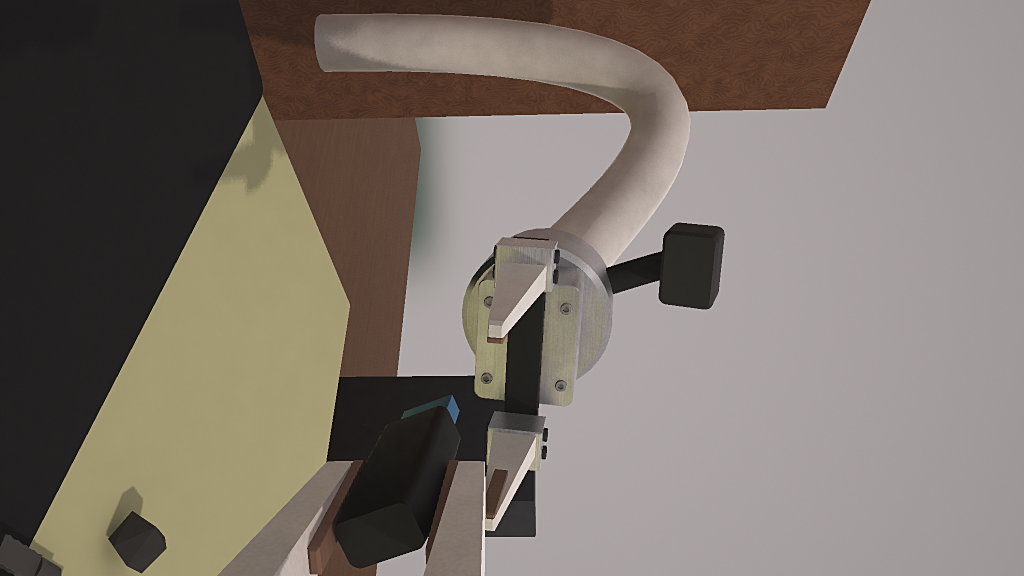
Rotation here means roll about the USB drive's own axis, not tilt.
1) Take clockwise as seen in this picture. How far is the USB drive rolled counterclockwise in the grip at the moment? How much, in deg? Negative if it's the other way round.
21

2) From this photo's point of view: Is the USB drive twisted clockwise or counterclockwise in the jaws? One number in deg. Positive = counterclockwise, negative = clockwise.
21

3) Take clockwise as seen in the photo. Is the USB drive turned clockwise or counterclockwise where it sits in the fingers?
counterclockwise
